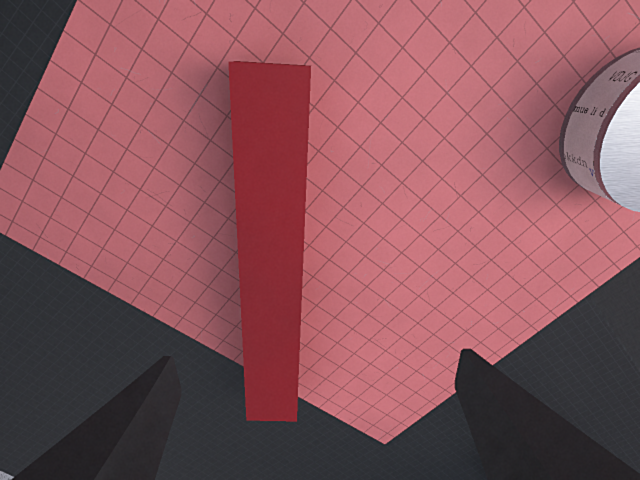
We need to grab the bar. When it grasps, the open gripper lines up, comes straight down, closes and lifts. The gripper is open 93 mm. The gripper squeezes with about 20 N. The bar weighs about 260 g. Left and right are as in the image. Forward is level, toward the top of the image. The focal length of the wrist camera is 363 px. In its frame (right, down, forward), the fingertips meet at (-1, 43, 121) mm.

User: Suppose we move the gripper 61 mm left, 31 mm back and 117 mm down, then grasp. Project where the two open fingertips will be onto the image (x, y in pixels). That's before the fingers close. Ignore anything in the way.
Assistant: (151, 271) and (293, 268)

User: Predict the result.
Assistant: A finger hits the bar on the way in.

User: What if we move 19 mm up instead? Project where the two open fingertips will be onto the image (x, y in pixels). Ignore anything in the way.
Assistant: (155, 425) and (481, 416)

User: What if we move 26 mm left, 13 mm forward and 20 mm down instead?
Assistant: (116, 305) and (373, 299)

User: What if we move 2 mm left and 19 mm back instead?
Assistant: (182, 413) and (444, 405)
